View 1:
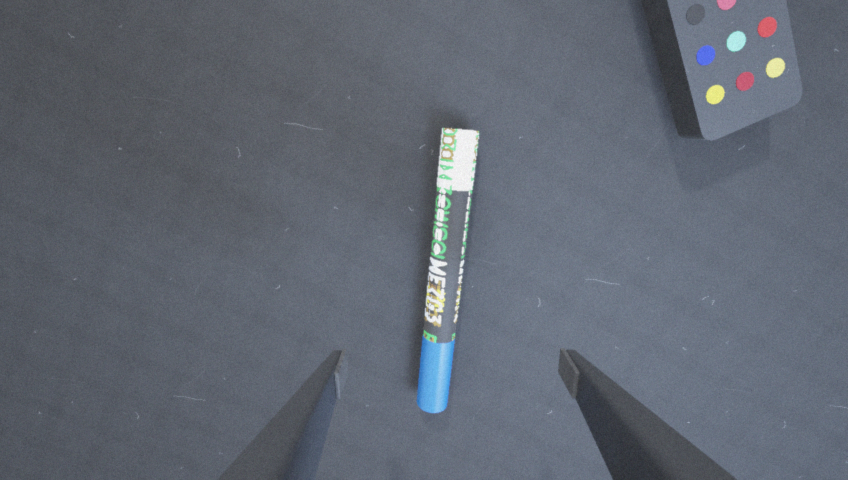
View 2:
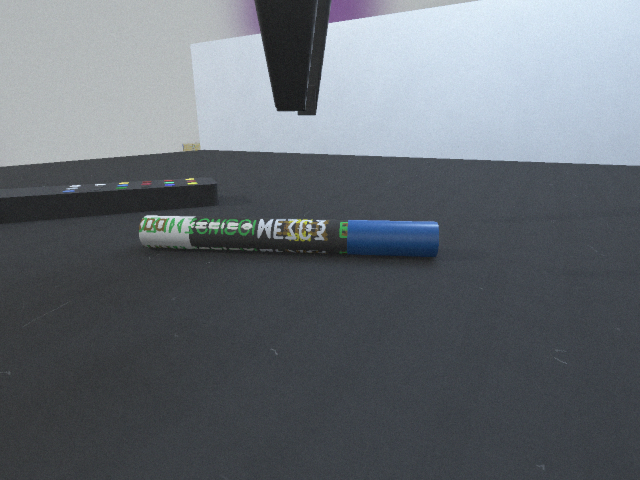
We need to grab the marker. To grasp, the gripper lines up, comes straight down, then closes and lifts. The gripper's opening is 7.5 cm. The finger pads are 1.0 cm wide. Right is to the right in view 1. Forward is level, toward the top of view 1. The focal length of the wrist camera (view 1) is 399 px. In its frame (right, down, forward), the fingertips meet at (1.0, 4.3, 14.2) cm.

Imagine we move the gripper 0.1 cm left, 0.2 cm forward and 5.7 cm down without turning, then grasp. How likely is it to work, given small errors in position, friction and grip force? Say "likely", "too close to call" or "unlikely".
likely

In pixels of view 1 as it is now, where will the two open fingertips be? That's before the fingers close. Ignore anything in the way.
(366, 290) and (519, 290)
